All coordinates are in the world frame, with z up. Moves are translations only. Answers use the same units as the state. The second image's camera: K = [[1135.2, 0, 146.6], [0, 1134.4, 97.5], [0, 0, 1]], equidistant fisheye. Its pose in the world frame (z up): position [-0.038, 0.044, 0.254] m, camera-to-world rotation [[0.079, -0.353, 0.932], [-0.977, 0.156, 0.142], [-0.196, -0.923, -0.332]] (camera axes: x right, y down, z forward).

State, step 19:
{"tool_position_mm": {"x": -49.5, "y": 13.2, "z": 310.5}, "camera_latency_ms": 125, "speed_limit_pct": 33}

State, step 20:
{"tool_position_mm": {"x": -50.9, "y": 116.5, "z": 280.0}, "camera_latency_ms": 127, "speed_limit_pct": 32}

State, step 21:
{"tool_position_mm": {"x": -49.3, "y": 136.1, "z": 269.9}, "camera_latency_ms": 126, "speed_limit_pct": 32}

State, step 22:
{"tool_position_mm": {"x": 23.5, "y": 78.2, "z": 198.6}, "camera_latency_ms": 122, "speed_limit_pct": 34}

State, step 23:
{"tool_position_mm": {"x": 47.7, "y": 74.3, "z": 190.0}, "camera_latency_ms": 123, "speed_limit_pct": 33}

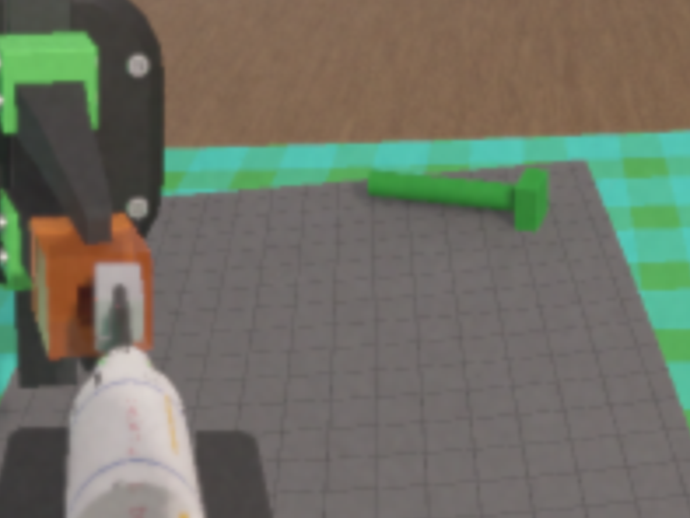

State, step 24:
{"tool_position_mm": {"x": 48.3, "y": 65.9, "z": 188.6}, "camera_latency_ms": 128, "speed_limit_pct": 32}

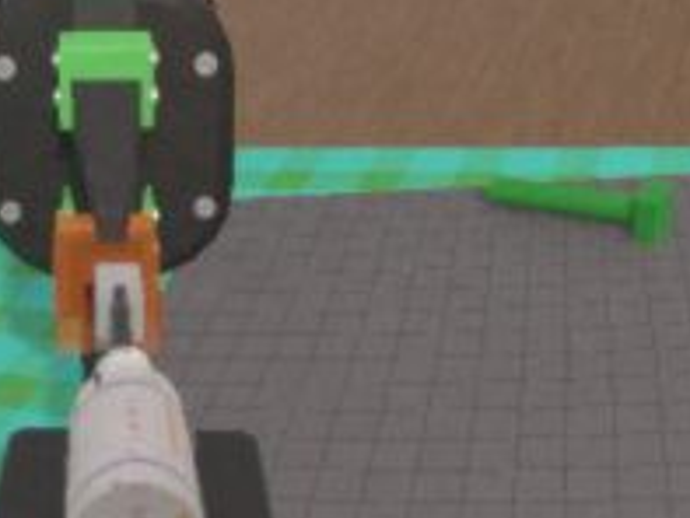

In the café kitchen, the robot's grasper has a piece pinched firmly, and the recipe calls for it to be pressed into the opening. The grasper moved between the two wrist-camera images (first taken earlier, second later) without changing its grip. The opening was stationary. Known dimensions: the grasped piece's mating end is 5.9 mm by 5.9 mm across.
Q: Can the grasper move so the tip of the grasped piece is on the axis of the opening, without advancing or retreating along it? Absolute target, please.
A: {"x": 46.9, "y": 68.4, "z": 182.9}
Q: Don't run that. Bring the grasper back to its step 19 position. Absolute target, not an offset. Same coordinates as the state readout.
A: {"x": -49.5, "y": 13.2, "z": 310.5}
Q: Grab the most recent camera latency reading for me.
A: 128 ms
